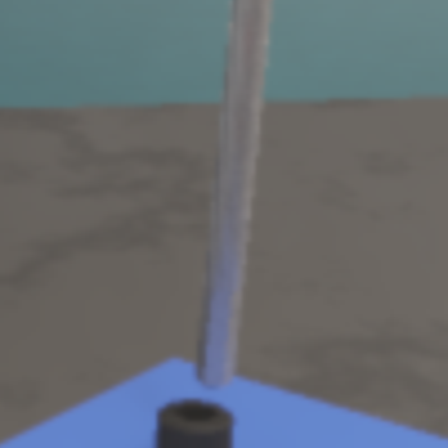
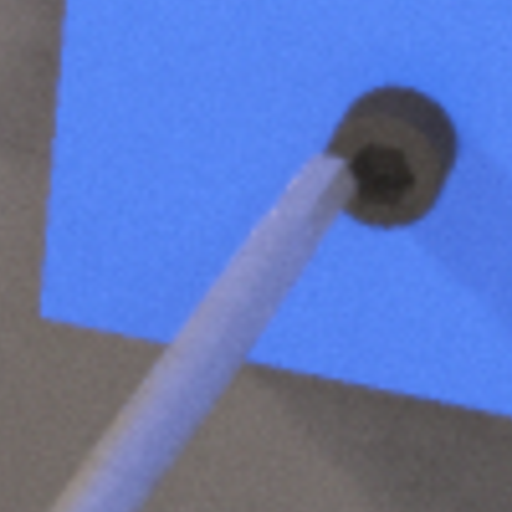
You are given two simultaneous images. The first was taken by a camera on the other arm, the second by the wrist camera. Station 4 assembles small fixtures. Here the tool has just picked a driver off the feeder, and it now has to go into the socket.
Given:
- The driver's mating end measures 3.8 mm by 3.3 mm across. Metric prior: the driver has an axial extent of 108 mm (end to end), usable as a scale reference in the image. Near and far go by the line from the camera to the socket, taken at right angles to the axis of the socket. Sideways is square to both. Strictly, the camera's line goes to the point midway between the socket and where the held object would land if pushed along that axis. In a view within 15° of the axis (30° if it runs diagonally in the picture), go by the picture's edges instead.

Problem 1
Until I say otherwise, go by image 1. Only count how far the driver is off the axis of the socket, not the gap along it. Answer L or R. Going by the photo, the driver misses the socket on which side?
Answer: R
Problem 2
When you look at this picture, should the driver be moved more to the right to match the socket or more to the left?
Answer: left
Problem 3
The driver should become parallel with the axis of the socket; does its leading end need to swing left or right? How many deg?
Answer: 2.4 degrees right
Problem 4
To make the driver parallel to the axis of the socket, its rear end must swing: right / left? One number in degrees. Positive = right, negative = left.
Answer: -2.4
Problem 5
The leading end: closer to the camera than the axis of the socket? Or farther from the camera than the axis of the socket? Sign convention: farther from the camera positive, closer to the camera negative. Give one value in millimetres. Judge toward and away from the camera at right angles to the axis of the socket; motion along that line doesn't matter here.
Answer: 2
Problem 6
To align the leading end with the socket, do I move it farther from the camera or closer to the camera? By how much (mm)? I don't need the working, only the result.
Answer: 2 mm closer
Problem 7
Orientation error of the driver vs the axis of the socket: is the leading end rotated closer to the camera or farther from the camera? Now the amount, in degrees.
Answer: 0.9 degrees closer
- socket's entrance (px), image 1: (195, 412)
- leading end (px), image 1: (213, 382)
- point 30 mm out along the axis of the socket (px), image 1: (211, 116)
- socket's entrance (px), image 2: (380, 175)
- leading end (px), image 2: (328, 179)
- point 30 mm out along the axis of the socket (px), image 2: (269, 386)
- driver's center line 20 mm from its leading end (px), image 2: (240, 304)
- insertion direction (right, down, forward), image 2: [0.33, -0.33, 0.88]
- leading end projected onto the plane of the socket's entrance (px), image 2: (336, 164)
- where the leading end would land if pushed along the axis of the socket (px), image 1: (212, 404)
